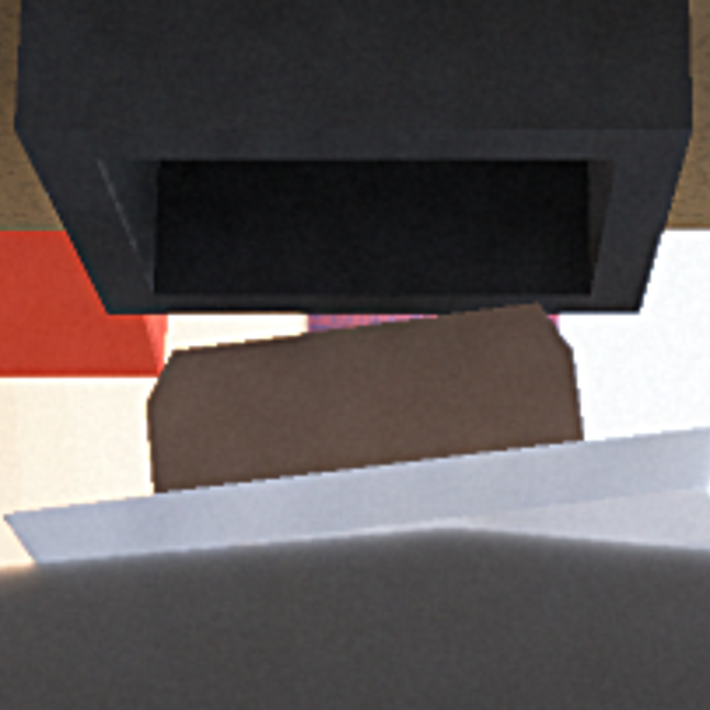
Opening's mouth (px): (365, 233)
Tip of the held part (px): (368, 362)
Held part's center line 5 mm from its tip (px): (377, 450)
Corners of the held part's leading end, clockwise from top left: (172, 349), (538, 302), (541, 374), (219, 414)
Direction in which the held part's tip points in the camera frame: [-0.11, -0.98, 0.17]
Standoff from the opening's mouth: 4.7 mm
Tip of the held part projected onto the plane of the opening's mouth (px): (368, 281)

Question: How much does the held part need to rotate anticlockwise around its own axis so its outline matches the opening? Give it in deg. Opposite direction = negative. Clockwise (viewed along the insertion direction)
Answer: -4

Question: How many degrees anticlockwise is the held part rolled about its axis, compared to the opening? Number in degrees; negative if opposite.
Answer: 4

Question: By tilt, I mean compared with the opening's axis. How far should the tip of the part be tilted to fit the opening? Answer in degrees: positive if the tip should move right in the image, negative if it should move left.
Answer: +6°

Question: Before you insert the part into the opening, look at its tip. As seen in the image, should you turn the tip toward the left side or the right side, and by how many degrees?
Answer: The right side, 6 degrees

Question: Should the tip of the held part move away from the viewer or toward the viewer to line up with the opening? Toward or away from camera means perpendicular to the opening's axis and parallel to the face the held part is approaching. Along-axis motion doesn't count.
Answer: Toward

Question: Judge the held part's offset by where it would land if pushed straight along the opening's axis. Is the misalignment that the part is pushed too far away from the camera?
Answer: Yes

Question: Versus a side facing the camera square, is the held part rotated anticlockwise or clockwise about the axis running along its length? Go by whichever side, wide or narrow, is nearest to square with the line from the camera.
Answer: Anticlockwise

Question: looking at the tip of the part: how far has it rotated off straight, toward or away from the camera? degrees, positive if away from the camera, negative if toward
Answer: -2°

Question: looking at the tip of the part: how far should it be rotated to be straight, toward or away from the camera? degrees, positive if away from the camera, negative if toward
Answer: +2°
